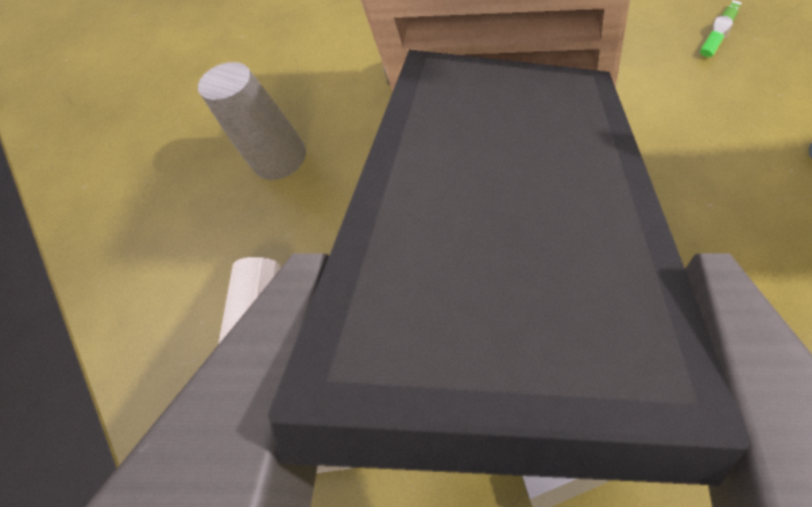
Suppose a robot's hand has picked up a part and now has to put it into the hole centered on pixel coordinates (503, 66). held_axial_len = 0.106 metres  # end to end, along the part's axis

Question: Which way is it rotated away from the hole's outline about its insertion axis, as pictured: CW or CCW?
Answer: CW
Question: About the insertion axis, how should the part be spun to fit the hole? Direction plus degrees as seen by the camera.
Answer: CCW 10°
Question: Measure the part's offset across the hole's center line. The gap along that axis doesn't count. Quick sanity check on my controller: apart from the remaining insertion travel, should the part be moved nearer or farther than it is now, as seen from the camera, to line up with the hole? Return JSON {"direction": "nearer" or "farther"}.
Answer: {"direction": "farther"}
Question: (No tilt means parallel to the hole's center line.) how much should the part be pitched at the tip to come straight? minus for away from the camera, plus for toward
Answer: +21°
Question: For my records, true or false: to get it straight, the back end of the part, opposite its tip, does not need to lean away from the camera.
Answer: False
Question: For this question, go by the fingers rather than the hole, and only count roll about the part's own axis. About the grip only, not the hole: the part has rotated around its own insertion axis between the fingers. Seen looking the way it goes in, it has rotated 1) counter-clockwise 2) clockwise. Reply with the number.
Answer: 2
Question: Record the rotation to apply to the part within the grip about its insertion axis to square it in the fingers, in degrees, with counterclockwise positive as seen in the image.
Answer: +7°
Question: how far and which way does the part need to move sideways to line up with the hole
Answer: 1.6 mm left
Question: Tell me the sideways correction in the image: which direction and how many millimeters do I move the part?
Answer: Left, 1.6 mm
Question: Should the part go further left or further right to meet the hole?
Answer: left
